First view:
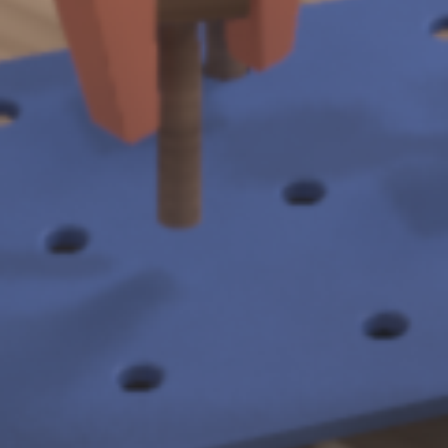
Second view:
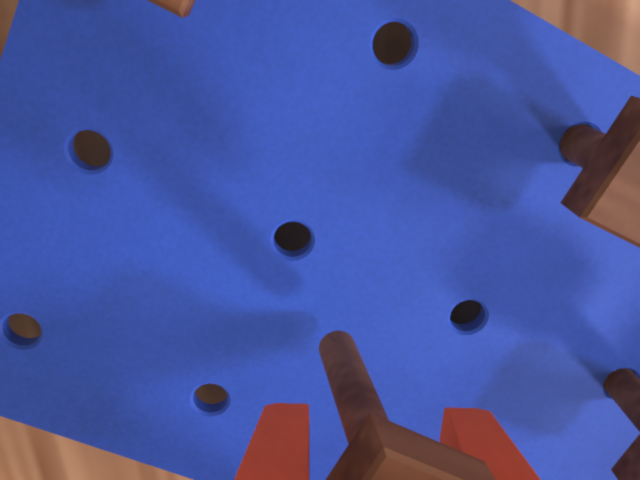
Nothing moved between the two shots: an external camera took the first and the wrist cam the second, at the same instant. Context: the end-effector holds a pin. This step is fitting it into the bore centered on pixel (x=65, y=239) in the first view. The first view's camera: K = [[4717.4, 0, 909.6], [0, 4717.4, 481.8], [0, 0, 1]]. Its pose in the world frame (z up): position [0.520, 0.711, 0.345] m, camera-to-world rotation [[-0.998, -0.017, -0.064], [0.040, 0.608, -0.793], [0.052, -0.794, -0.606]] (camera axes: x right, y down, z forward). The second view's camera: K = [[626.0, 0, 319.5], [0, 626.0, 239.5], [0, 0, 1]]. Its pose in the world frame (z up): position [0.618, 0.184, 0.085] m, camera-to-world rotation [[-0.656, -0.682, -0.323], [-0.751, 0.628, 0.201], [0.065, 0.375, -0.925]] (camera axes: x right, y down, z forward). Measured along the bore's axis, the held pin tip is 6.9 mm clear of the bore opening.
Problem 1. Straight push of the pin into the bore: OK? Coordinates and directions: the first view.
No. Tilt the pin's back end 2° left and 6° closer to the camera, pivoting on its tip. Move the pin 14.6 mm left and 6.9 mm farther from the camera. Then slide it straight in.
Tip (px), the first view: [179, 218]
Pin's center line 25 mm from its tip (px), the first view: [177, 42]
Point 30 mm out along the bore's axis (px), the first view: [51, 40]
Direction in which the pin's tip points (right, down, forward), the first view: [-0.07, 0.85, 0.52]
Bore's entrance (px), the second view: [292, 240]
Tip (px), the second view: [336, 347]
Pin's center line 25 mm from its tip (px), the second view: [376, 453]
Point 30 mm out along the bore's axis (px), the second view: [299, 344]
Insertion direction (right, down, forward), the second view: [-0.07, -0.37, 0.92]
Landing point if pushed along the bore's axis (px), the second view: [332, 324]
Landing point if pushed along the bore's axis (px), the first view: [181, 263]

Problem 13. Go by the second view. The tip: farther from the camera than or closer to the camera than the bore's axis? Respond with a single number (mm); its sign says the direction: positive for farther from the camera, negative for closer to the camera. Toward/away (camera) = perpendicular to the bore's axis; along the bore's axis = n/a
15.4
